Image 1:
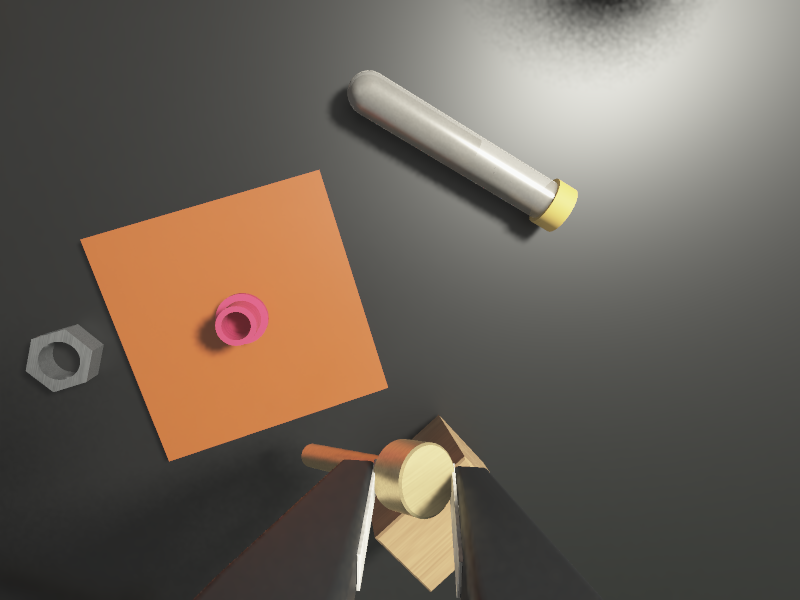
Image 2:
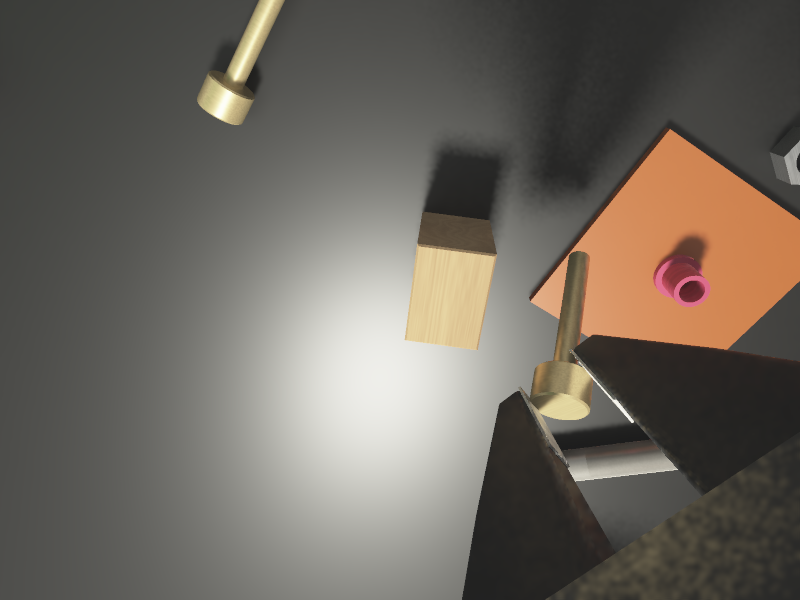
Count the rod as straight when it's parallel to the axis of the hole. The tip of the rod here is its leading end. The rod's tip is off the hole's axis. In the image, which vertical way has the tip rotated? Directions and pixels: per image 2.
Up

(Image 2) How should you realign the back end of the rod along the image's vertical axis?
Tilt it up

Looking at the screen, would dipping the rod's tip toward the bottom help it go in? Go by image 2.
Yes

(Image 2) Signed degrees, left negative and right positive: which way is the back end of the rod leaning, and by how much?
-12°

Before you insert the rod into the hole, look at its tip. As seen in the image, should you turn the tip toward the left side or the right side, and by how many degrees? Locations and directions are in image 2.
The left side, 12 degrees

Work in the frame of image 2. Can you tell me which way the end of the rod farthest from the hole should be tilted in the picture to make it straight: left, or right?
Right

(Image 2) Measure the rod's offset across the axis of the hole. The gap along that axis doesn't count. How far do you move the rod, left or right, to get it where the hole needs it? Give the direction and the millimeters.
39 mm right

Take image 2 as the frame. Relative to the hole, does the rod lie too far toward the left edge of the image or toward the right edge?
It lies too far toward the left edge.

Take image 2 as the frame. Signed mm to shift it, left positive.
-39 mm

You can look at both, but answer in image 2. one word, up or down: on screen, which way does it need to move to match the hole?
down

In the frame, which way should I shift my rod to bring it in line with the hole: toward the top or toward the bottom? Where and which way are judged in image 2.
bottom

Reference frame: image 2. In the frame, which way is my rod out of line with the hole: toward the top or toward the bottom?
top
